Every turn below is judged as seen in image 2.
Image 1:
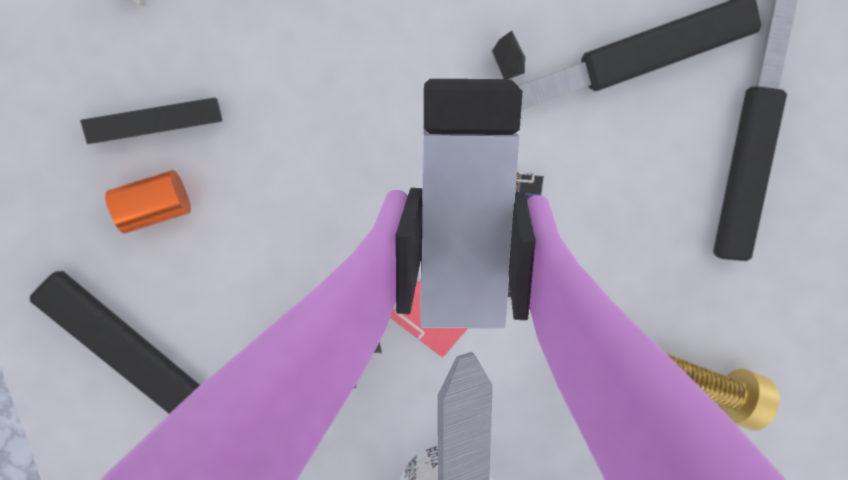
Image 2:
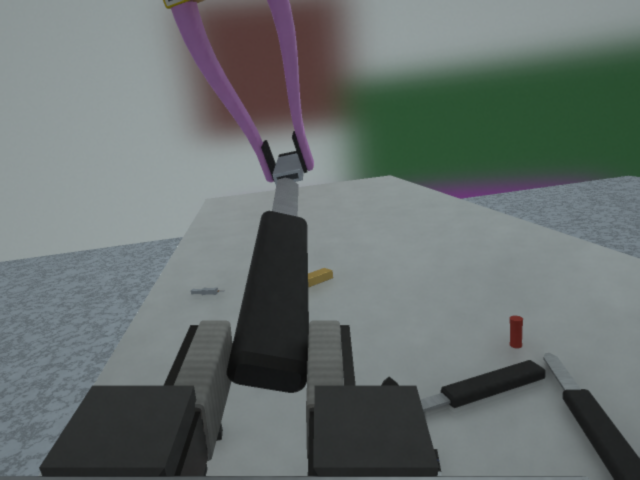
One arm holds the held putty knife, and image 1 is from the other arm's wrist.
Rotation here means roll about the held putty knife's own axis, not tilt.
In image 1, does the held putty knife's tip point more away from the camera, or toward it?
toward
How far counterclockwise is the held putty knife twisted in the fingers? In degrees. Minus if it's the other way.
-14
